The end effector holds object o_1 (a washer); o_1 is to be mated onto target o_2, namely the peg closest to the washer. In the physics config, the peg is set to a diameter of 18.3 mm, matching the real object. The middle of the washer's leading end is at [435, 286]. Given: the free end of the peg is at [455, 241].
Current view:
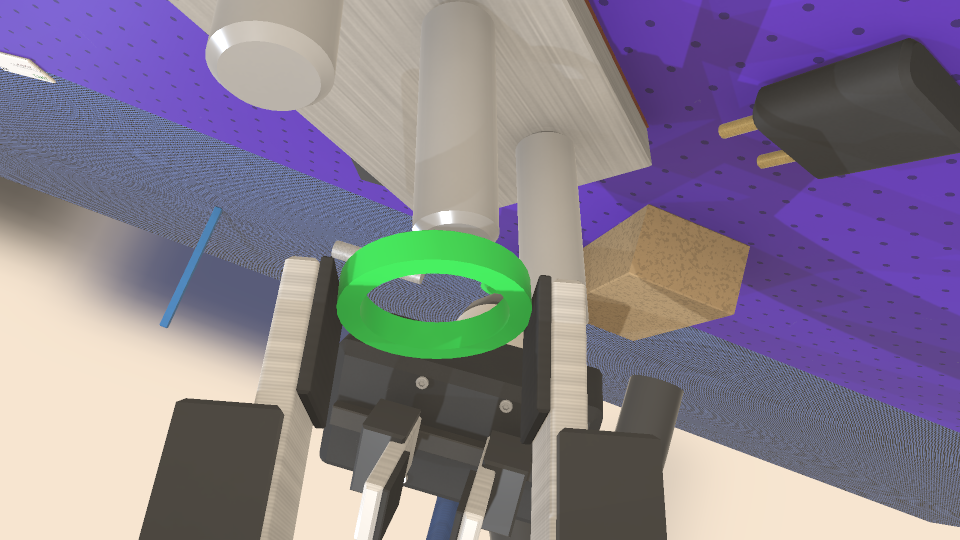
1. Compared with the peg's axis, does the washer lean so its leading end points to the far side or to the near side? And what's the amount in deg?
7 degrees to the far side

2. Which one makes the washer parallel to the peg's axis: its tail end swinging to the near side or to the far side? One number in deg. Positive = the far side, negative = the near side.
+7

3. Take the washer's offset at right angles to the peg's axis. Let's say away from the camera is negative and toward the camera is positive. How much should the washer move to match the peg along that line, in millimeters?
-1 mm

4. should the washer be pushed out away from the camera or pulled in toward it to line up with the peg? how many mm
pushed out away from the camera, 1 mm
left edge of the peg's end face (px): [420, 240]
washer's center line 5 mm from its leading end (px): [435, 307]
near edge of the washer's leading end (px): [435, 228]
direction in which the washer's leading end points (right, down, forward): [-0.02, -0.83, 0.56]

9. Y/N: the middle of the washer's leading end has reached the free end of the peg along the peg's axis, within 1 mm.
no
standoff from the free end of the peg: 11 mm
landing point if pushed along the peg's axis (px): [437, 237]
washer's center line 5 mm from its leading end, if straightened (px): [435, 309]
